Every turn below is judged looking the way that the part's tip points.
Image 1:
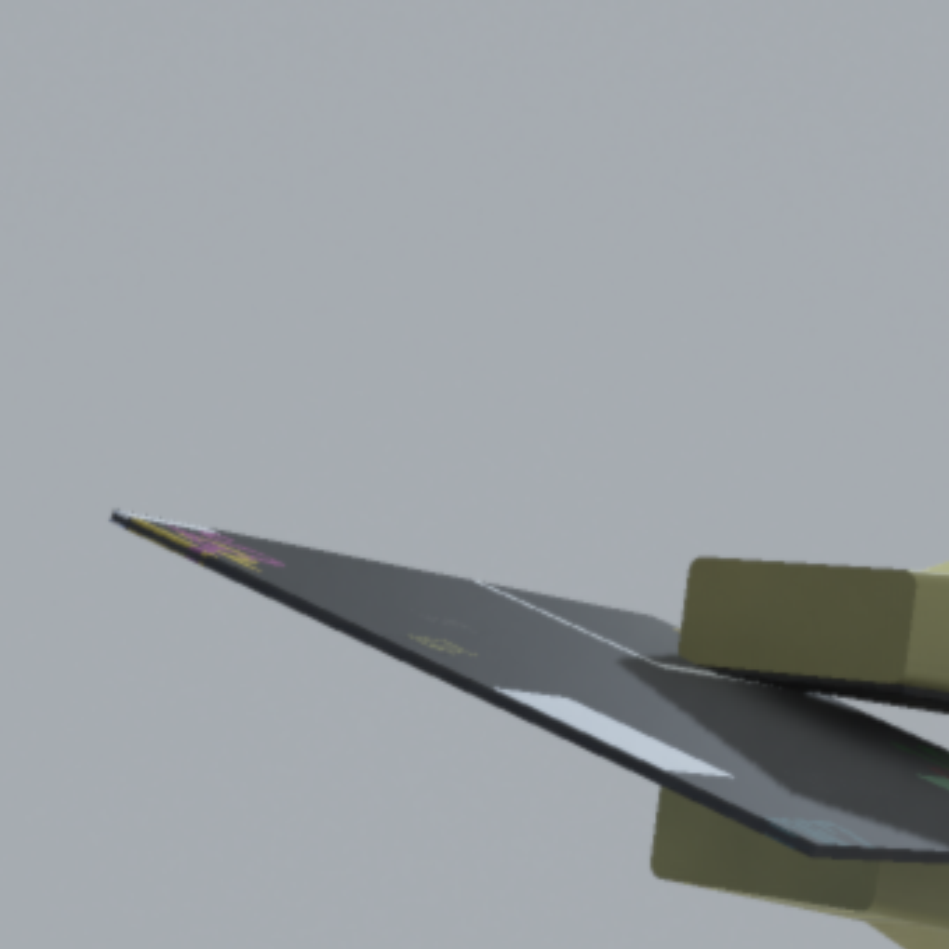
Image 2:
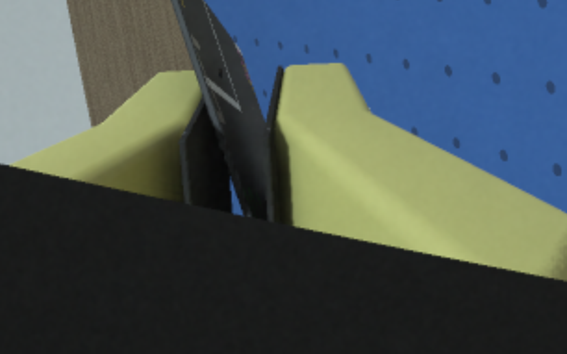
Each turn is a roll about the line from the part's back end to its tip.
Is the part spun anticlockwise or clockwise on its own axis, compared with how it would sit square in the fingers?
Anticlockwise

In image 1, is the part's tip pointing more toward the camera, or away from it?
Toward
